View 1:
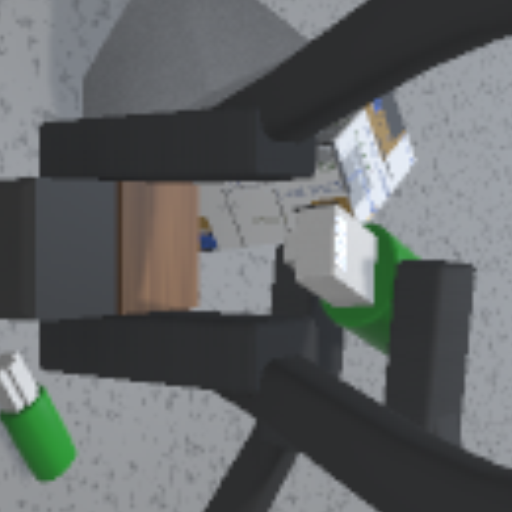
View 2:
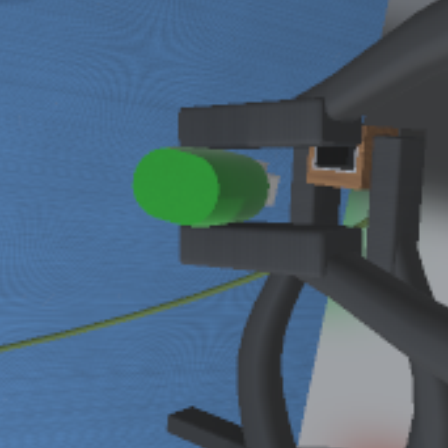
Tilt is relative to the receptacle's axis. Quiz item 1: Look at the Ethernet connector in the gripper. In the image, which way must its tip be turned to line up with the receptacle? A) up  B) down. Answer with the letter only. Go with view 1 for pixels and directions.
B
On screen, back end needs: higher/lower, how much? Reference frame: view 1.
Higher, 20°
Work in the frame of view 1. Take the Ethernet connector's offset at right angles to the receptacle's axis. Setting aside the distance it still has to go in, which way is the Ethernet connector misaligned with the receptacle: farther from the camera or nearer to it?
Nearer
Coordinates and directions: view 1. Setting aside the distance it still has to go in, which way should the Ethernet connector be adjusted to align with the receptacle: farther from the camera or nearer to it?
Farther
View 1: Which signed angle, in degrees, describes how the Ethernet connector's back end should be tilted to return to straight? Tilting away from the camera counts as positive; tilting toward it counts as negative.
-3°
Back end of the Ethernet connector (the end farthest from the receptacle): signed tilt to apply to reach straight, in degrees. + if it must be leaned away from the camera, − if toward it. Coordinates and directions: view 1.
-3°
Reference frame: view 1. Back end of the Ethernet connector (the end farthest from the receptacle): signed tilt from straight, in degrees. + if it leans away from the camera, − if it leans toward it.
3°
